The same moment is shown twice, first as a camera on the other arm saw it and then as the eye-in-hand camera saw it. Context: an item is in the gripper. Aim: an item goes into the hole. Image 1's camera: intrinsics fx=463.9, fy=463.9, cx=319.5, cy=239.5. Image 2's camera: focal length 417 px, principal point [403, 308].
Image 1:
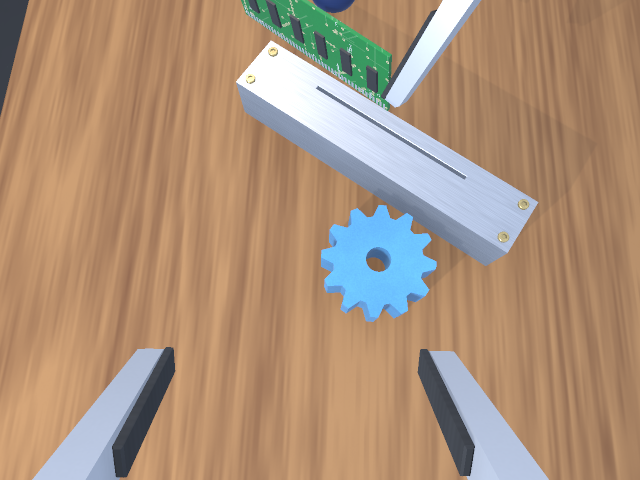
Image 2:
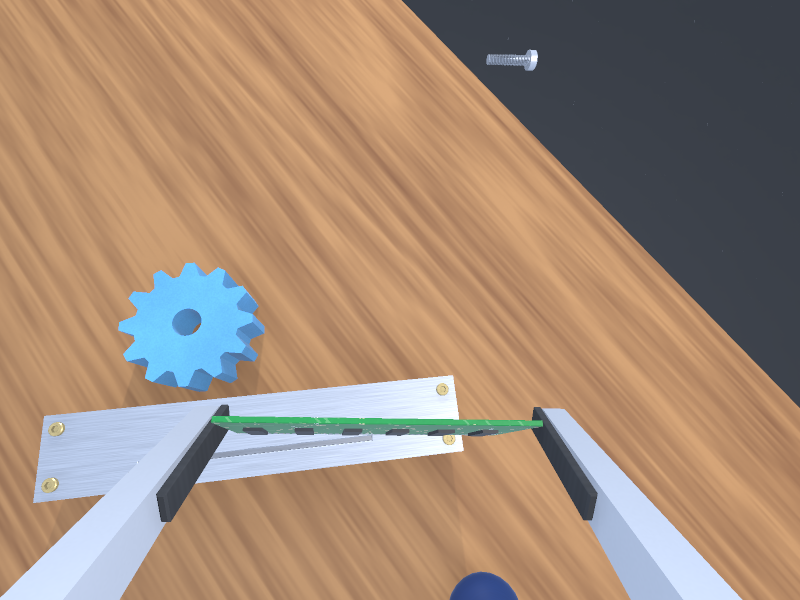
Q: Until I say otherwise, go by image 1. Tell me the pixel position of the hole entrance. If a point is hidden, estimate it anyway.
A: [389, 131]

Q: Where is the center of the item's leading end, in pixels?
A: [314, 59]

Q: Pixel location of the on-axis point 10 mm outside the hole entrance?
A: [392, 121]

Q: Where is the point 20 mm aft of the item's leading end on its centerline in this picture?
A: [307, 29]

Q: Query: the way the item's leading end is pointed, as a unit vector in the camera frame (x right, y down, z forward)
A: [0.12, 0.27, 0.96]

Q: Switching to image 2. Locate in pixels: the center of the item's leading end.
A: [372, 432]

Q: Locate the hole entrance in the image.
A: [258, 450]

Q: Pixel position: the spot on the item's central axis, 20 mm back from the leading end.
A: [380, 427]

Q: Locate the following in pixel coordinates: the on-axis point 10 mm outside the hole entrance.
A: [251, 452]

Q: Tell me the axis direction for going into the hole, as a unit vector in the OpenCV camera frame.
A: [-0.09, 0.28, 0.95]

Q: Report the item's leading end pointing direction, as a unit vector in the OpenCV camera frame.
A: [-0.18, 0.35, 0.92]

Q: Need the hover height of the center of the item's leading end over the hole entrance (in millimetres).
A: 25.2

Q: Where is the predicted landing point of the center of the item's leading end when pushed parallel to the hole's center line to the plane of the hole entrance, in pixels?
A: [371, 432]

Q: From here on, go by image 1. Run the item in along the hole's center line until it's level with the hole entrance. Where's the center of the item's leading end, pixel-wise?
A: [314, 90]

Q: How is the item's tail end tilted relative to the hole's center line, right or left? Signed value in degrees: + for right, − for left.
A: -6.9

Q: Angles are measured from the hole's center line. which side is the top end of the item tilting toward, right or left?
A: left

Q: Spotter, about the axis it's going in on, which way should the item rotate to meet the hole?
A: Counterclockwise

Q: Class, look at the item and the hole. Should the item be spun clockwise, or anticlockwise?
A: anticlockwise

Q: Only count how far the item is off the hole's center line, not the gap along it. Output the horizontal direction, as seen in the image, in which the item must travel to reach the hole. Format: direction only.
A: right

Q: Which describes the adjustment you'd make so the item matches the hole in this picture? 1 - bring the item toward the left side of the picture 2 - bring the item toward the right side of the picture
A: 2

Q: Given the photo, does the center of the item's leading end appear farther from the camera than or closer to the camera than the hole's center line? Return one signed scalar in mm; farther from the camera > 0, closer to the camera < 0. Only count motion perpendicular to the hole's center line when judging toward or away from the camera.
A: 18.7

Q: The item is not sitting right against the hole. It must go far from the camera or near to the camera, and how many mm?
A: Near to the camera, by 18.7 mm.
